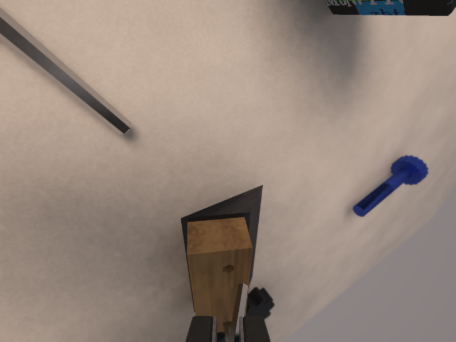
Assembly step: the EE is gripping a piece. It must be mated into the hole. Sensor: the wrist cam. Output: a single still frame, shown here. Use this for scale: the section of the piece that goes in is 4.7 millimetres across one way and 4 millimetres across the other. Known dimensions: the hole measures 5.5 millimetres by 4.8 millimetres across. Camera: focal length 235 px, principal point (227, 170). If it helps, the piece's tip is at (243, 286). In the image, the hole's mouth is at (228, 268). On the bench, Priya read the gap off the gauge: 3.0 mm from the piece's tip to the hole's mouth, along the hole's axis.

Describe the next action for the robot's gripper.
Swing the piece's tail end 16° right and 16° to the far side, pivoting on its tip. Move the piece 4.5 mm left and 9.8 mm to the near side. Then push it straight in.

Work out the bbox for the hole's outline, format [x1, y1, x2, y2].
[222, 264, 234, 272]

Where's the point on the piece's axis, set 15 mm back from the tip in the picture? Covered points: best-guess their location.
(237, 320)

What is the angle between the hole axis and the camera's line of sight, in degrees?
57

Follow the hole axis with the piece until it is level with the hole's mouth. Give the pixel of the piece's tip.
(241, 280)

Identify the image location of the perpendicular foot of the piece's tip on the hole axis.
(229, 275)
